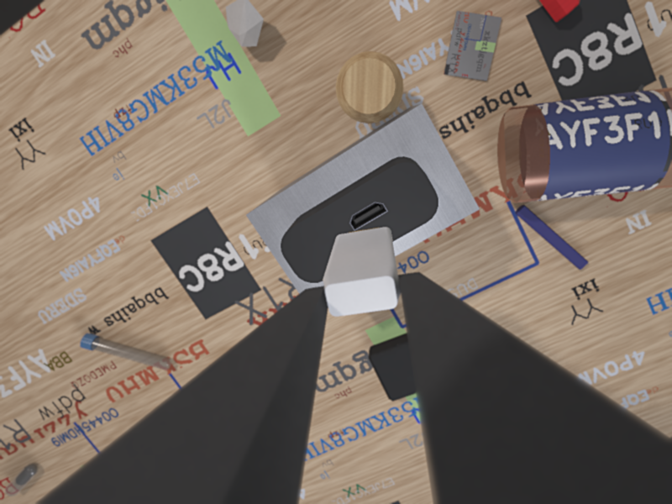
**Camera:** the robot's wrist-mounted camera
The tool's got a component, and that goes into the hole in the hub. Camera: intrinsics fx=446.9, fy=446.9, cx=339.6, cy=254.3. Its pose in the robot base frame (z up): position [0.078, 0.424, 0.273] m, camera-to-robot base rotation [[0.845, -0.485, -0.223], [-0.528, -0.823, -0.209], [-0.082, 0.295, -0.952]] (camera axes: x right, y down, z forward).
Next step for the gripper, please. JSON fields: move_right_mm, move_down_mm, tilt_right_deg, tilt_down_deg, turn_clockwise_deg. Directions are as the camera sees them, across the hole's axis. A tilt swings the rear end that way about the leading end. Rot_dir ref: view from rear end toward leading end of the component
{"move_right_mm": -0.2, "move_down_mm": 0.2, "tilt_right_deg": -1, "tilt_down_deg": 0, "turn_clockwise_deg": -21}

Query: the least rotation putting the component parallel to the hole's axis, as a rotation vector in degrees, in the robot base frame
[0, -1, 0]

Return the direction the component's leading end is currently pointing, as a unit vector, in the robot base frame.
[-0.01, 0.00, -1.00]

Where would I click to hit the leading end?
[365, 236]

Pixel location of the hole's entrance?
[367, 215]

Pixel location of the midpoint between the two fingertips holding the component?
[363, 286]

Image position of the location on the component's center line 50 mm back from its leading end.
[361, 295]

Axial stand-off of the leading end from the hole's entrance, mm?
Hard to tell when looking along the axis: roughly 27 to 46 mm. A side view would settle it.

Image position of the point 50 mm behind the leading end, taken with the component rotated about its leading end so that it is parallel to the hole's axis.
[358, 295]

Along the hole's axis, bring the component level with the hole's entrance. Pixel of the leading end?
[367, 214]
